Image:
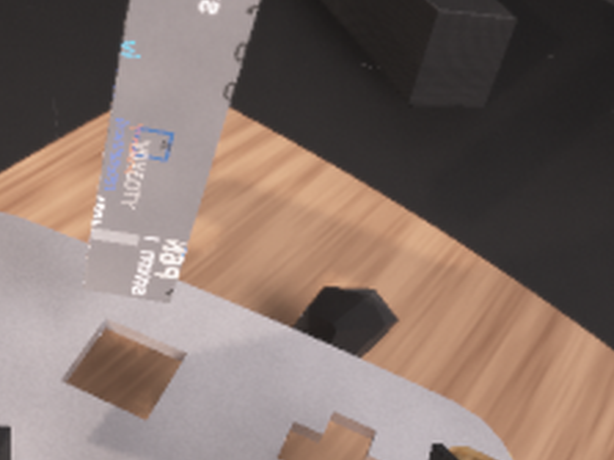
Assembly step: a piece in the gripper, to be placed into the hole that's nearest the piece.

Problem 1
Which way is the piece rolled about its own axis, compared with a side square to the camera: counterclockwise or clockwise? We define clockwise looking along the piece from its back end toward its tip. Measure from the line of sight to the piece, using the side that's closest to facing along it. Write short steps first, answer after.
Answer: Across its tip, its midline runs from (86, 258) to (171, 271)
Square to the camera, that would run from (87, 255) to (171, 274)
So it's rolled about 5° counterclockwise
Final answer: Counterclockwise
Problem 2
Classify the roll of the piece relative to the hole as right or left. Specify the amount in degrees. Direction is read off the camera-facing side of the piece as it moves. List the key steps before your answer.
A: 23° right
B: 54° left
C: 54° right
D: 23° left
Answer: Across its tip, its midline runs from (86, 258) to (171, 271)
Matched to the hole, that would run from (91, 246) to (167, 283)
So it's rolled about 23° right
Final answer: A
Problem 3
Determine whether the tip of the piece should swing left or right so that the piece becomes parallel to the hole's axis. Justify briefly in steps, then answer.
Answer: Tip at (129, 264)
30 mm back along its center line: (162, 120)
If it were straight, that would be at (143, 112)
The difference has a component of 19.6 px right
At about 7.32 px/mm, that's 19.6 / 7.32 = 2.7 mm
Its back end leans asin(2.7 / 30) = 5° that way, so its tip points left
Final answer: Right
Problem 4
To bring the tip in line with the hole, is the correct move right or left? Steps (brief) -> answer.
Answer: Tip at (129, 264), hole at (125, 366)
Gap along the axis ≈ 26.1 mm
Pushed straight in, it lands at (120, 362)
Its miss has a component of 5.5 px left
Scale that way ≈ 5.3 px/mm
Offset = 5.5 / 5.3 = 1.0 mm
Final answer: Right
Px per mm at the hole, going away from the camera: 4.2
